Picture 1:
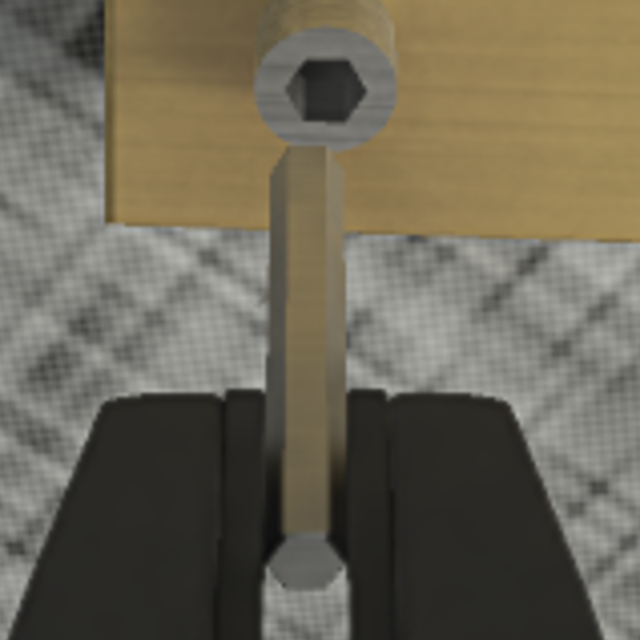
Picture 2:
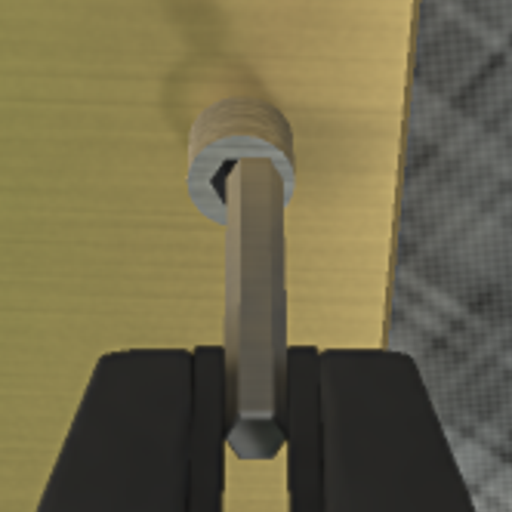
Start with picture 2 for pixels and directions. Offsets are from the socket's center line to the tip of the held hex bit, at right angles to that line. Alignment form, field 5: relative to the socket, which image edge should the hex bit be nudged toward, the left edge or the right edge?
Left edge

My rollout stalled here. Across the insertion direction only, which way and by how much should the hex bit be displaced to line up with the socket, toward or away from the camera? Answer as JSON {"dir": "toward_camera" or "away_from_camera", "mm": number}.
{"dir": "away_from_camera", "mm": 3}

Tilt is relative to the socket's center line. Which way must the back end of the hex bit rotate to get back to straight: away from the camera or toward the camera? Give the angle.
Away from the camera, 3°
